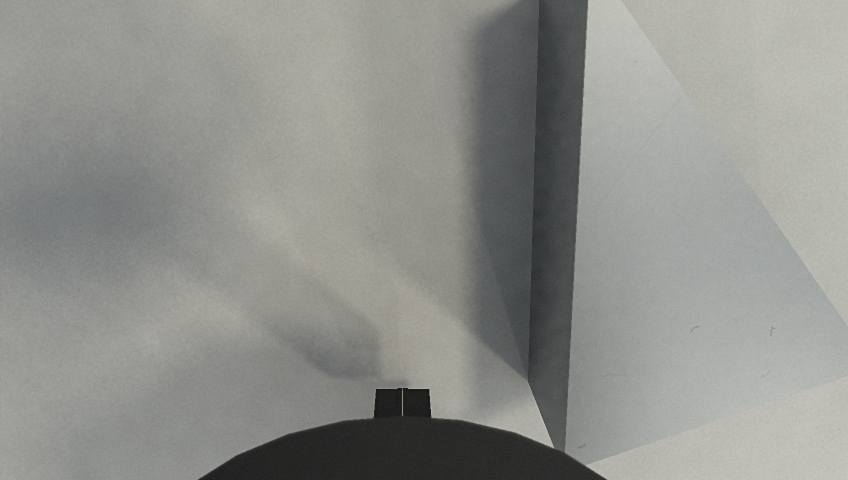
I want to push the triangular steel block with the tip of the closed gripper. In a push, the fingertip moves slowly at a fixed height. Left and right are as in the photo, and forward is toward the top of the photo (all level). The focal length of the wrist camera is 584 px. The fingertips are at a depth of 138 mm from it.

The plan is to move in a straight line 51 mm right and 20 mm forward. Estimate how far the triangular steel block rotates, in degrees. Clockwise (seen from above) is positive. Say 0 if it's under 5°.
-33

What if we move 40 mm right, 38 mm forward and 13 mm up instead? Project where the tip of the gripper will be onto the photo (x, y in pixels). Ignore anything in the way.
[603, 275]
